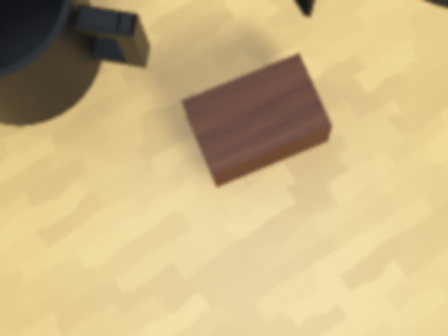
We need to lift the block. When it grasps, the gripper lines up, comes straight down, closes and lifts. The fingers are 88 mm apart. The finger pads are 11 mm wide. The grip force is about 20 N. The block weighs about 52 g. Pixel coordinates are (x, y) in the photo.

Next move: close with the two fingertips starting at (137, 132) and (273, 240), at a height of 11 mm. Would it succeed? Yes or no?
No
